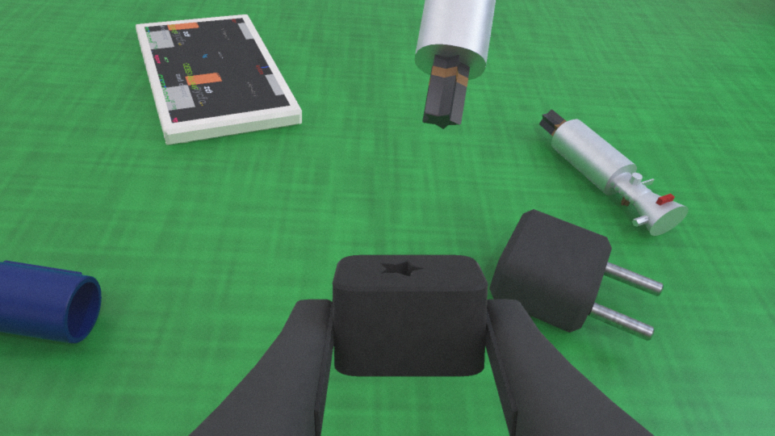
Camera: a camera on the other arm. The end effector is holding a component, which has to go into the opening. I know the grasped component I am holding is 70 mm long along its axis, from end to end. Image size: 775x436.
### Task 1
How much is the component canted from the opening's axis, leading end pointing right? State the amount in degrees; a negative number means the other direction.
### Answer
-8

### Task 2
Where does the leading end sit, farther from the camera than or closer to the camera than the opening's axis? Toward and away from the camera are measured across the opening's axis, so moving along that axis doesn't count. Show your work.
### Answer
Leading end at [440, 121], opening at [400, 268]
Gap along the axis ≈ 24.7 mm
Pushed straight in, it lands at [437, 237]
Its miss has a component of 30.6 px farther from the camera
Scale that way ≈ 1.49 px/mm
Offset = 30.6 / 1.49 = 20.5 mm
Answer: Farther

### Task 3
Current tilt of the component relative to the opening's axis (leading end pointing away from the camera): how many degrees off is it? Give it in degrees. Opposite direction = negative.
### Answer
-28
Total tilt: 29°
